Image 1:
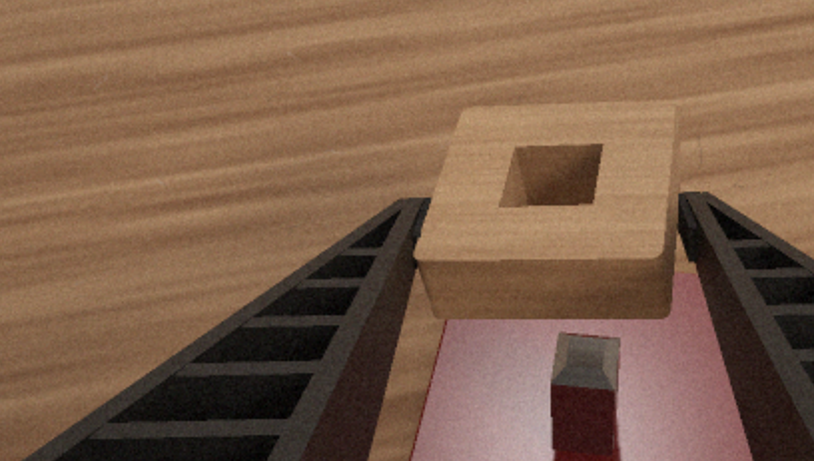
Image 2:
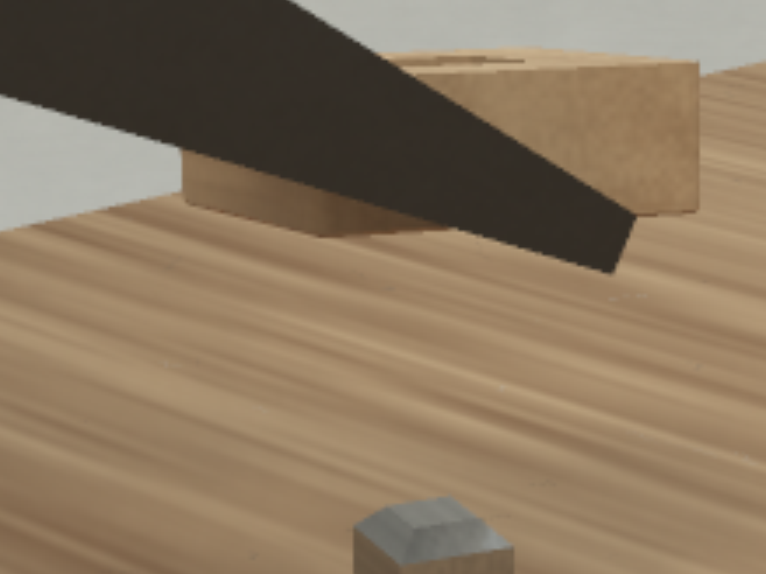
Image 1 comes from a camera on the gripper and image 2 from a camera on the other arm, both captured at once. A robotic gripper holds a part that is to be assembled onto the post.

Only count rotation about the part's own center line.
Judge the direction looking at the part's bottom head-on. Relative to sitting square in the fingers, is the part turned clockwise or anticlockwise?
anticlockwise
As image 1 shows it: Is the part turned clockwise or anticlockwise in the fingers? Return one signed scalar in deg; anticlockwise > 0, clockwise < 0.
-9
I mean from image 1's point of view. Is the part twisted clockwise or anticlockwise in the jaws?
clockwise
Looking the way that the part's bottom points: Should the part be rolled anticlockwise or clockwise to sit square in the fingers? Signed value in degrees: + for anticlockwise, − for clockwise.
+9
